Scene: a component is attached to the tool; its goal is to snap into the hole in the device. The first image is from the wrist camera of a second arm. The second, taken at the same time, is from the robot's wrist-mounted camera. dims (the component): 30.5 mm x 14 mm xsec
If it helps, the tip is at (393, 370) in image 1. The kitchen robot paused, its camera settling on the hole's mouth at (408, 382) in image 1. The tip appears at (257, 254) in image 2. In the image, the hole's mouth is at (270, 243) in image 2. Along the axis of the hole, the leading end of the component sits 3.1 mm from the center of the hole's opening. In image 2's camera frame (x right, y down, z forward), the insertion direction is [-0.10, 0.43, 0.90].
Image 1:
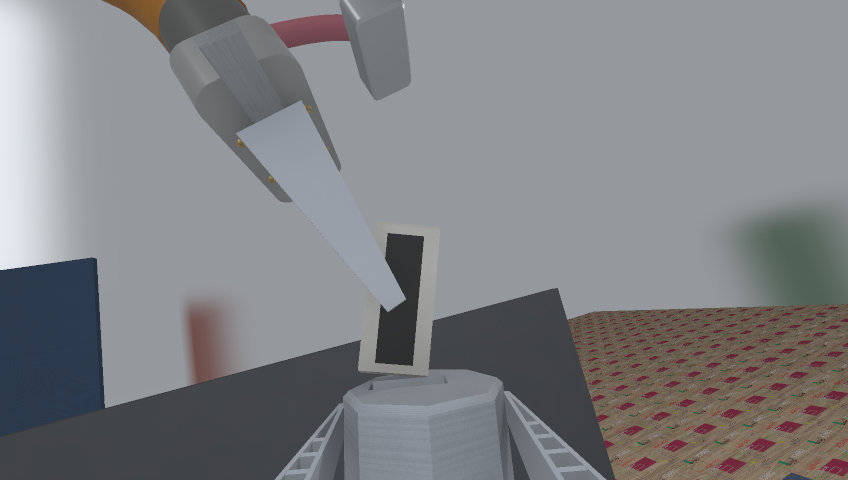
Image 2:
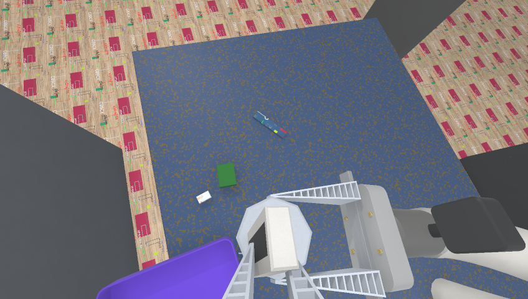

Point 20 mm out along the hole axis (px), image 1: (405, 333)
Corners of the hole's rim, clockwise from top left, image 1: (372, 381), (444, 375), (448, 383), (368, 390)
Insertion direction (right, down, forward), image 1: [0.07, 0.98, -0.21]
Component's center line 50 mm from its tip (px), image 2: (273, 241)
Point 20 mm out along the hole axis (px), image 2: (273, 243)
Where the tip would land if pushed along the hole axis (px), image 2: (256, 253)
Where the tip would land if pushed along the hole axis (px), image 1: (394, 378)

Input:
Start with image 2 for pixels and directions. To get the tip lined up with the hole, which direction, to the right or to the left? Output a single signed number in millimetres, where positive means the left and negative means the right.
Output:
-10.7

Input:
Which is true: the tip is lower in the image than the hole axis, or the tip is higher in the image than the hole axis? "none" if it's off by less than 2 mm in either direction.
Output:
Lower

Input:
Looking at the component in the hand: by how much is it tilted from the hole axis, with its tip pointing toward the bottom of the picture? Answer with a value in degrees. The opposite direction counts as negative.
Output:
+9

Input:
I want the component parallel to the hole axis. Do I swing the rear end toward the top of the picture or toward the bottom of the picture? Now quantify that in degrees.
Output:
Down, 9°

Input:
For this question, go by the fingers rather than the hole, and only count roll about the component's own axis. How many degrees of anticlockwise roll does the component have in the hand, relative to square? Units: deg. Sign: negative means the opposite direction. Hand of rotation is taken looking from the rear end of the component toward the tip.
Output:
+2

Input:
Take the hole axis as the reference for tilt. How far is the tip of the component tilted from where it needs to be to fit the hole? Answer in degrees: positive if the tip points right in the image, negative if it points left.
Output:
-7°

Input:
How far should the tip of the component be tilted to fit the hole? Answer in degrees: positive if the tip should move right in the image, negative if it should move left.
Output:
+7°

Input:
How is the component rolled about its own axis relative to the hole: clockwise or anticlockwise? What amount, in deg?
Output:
0°
